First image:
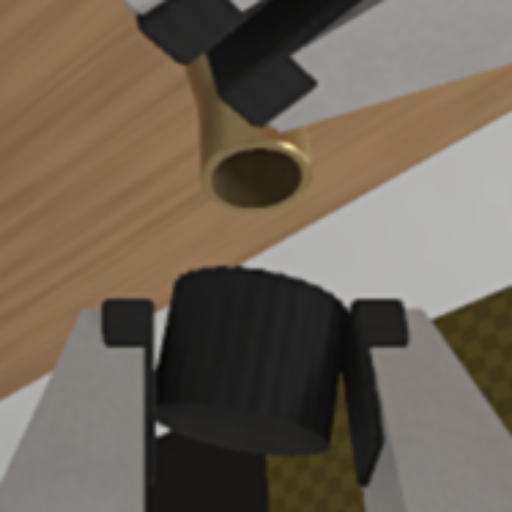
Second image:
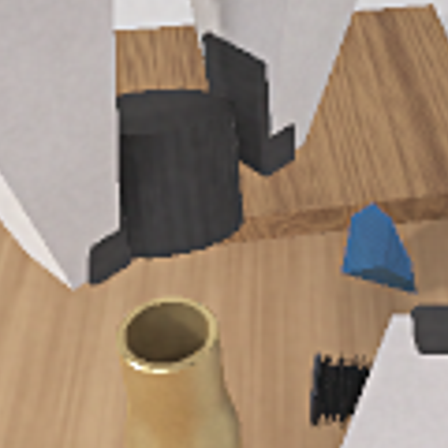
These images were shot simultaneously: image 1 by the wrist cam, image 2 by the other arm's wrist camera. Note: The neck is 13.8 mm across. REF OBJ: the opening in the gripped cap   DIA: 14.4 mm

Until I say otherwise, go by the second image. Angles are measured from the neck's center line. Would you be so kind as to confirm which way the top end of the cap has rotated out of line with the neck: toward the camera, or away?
Away

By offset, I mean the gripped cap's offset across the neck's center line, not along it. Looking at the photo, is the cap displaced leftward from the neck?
No

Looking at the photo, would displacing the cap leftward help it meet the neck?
Yes

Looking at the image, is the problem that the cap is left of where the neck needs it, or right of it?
It's right of it.

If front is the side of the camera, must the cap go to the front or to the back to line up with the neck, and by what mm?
To the back, 0.6 mm.
